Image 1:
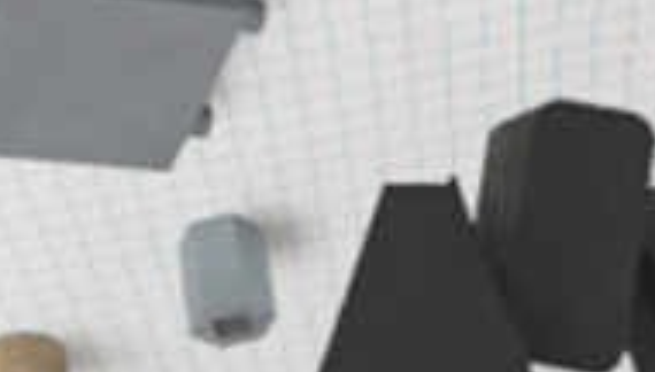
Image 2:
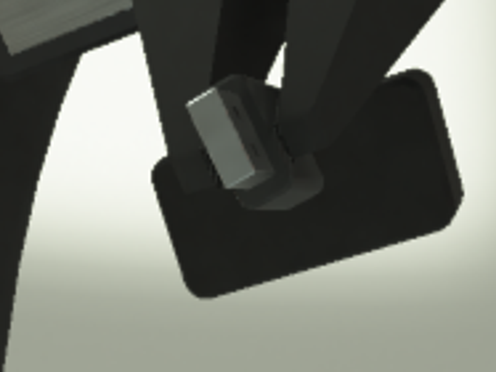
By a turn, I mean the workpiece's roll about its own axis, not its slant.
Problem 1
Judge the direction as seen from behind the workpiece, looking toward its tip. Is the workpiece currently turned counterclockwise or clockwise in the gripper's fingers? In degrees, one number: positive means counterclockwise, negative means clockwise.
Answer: -11

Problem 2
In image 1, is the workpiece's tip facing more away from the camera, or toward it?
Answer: Away
